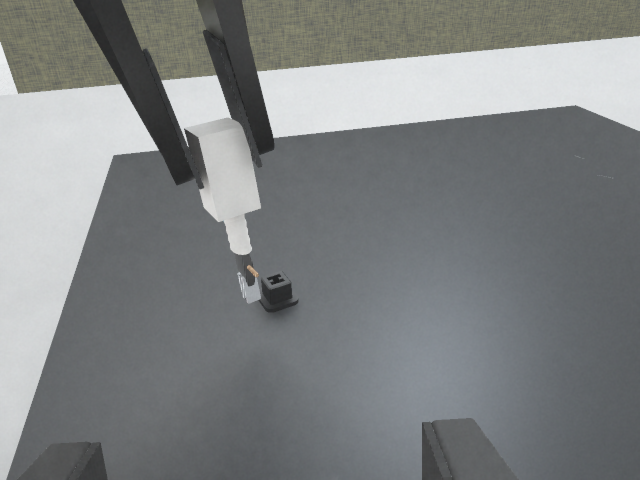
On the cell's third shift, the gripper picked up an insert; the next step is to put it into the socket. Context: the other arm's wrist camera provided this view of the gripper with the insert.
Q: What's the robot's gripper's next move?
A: Swing the insert's top 5 degrees right and 4 degrees to the near side, pivoting on its leading end. Roll it 3 degrees clockwise, as seen from its top. Move the insert 0.0079 m right and 0.0161 m to the far side. Then slide it straight in.
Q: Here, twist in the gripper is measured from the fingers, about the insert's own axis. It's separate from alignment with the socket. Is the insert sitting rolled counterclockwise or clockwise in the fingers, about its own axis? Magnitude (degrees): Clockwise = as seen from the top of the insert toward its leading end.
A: Unclear from this view: probably between 5 degrees clockwise and 27 degrees counterclockwise. I'd look again from closer, or from another side.
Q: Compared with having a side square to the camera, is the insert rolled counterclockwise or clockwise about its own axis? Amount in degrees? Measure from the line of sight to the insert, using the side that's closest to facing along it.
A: Can't tell exactly from this view: probably between 3 degrees counterclockwise and 35 degrees counterclockwise. A closer look or another angle would help.
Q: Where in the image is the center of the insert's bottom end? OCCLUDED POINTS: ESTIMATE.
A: (252, 298)
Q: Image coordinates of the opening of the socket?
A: (275, 279)
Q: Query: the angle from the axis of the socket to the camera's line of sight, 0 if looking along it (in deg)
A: 55
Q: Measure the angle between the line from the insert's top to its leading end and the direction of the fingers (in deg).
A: 9
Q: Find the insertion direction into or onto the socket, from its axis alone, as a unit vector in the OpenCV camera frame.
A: [0.03, 0.86, 0.52]
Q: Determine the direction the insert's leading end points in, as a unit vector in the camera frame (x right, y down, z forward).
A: [0.12, 0.88, 0.47]
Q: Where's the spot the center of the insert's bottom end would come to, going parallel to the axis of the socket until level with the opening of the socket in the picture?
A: (254, 313)
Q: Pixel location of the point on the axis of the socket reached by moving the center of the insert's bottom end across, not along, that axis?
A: (274, 265)
